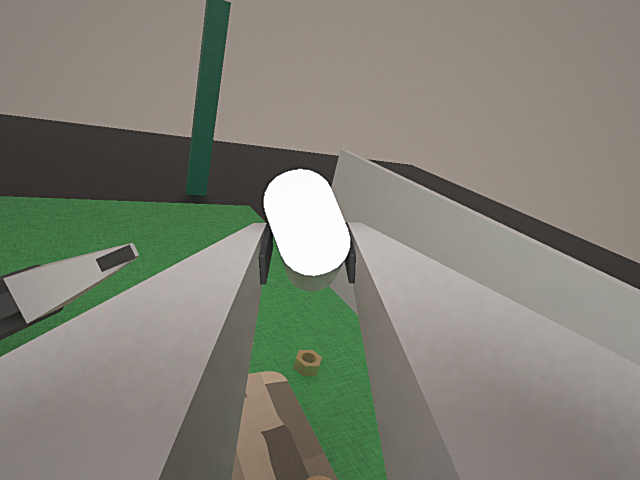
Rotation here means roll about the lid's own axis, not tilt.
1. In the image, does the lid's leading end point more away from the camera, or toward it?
away

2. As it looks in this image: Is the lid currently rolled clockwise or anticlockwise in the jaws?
anticlockwise

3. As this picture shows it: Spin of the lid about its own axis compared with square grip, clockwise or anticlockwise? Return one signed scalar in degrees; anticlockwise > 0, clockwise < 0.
20

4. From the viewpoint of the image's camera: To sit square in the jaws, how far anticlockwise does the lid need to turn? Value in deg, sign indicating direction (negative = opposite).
-20
